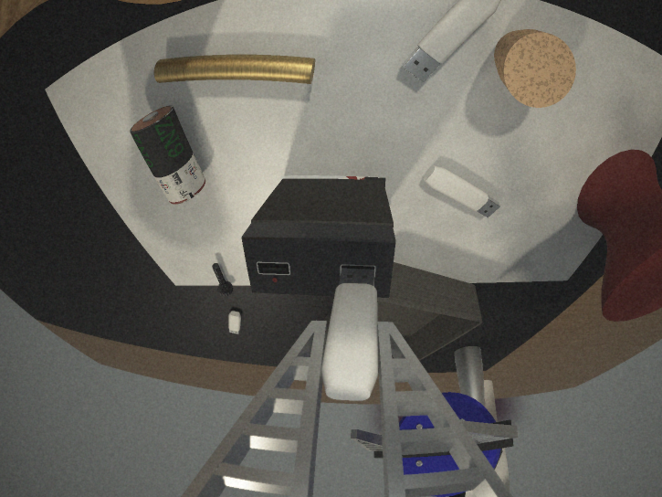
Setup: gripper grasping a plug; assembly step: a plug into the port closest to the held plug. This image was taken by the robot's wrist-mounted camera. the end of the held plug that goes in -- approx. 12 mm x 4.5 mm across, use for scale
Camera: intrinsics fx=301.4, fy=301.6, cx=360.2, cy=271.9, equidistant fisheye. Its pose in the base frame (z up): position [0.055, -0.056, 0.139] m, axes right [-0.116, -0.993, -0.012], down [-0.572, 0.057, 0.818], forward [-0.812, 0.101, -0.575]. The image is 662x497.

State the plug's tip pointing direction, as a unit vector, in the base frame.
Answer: [-0.40, 0.02, -0.92]
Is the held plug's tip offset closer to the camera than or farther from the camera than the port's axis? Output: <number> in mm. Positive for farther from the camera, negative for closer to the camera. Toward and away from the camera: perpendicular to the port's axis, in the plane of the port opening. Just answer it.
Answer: 0
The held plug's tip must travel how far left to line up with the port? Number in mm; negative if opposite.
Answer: 0
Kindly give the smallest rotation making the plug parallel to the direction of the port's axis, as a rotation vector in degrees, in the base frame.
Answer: [2, -3, -1]
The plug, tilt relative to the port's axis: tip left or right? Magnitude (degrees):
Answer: right, 2°
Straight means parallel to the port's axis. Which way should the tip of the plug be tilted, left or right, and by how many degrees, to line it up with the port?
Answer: Left, 2 degrees
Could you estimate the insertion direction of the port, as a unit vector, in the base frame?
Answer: [-0.35, 0.05, -0.94]
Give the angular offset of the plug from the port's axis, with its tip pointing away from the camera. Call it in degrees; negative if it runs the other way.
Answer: 3
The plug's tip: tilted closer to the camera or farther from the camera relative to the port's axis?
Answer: farther
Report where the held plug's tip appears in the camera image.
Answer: [357, 273]
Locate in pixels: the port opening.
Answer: [357, 271]
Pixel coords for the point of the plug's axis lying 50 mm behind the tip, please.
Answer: [348, 382]
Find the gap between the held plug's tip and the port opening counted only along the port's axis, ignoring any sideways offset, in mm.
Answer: 2 mm
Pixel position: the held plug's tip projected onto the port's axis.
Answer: [357, 273]
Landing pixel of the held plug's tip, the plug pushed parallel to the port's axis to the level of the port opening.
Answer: [357, 271]
